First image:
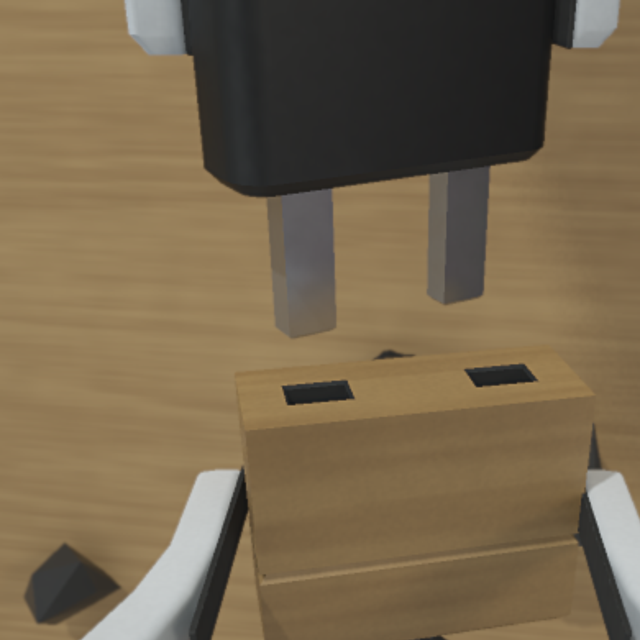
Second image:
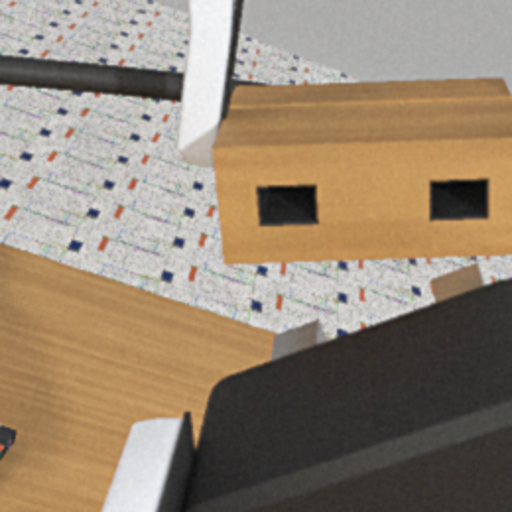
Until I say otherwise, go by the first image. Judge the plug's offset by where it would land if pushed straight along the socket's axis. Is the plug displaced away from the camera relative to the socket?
Yes
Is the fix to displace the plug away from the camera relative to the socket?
No
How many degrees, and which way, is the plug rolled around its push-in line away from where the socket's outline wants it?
19.2° counterclockwise.
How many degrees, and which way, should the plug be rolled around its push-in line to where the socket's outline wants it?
19.2° clockwise.
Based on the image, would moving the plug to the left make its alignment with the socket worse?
Yes
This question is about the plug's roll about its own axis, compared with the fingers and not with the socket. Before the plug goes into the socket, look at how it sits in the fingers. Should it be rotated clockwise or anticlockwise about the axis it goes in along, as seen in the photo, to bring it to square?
It should be rotated clockwise.
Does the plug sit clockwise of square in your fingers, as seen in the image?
No
